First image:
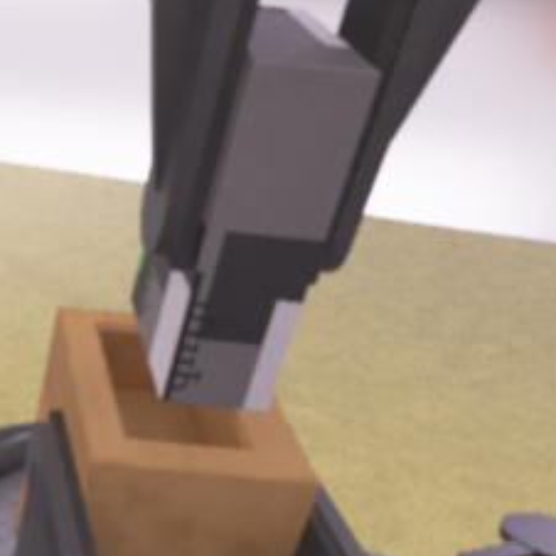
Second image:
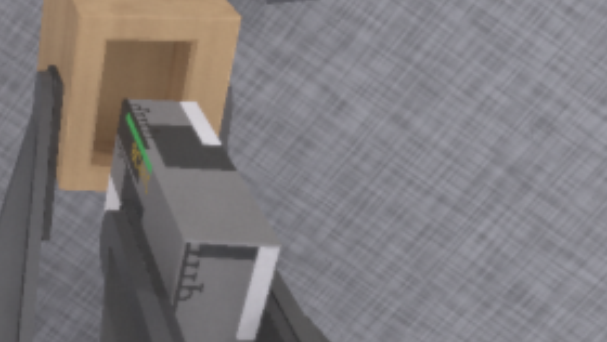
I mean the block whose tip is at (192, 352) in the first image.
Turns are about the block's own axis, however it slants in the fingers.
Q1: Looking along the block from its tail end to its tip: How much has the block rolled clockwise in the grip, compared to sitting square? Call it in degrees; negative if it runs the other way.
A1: 0
